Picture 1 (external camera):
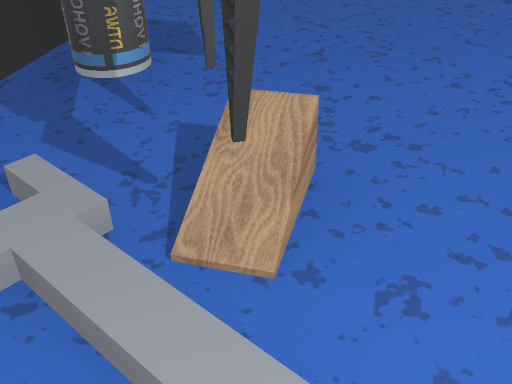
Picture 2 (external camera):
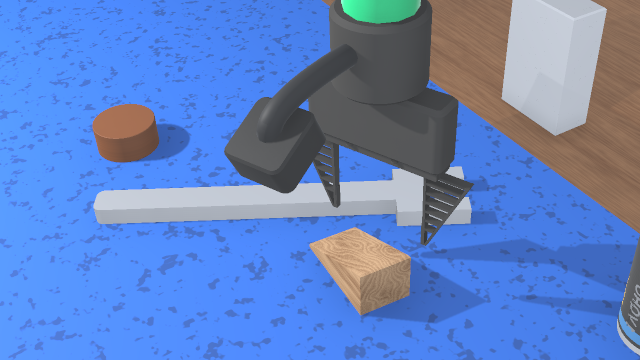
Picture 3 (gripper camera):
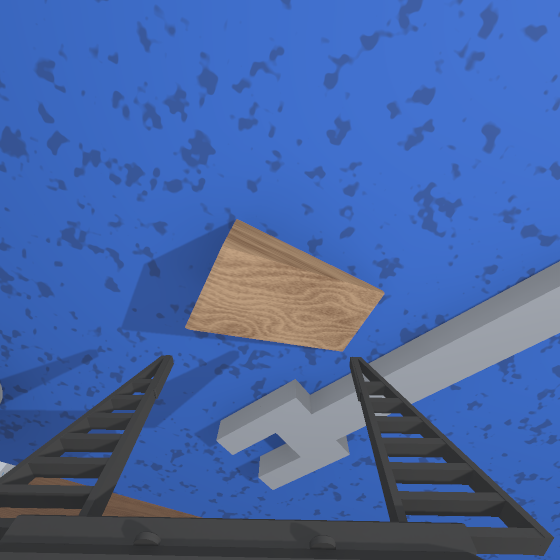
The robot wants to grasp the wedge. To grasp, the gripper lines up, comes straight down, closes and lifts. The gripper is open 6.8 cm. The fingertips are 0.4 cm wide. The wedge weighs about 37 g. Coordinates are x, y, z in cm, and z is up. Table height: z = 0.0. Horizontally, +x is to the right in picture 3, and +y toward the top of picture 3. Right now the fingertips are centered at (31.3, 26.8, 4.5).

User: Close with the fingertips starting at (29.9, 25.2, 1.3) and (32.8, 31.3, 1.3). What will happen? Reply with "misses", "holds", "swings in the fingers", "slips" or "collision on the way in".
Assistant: holds
